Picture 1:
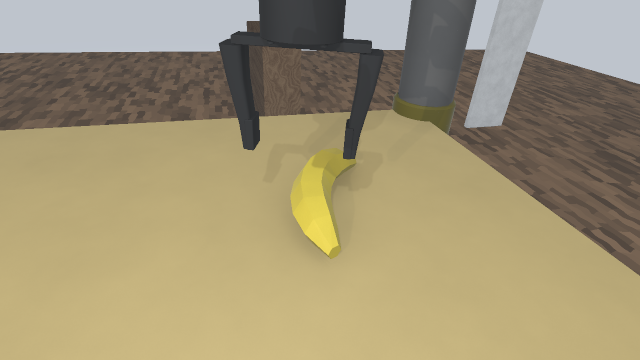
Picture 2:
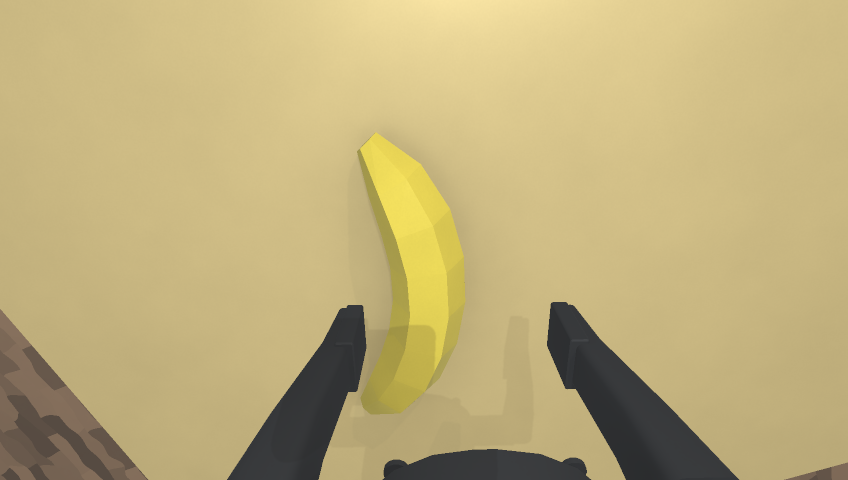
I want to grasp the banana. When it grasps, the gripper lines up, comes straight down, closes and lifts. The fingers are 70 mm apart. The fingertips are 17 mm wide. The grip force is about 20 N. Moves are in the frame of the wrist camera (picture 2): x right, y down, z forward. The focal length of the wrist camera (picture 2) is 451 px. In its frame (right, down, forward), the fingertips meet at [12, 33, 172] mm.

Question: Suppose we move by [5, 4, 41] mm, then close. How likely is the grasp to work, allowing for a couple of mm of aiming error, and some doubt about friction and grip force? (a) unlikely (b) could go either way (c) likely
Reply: b
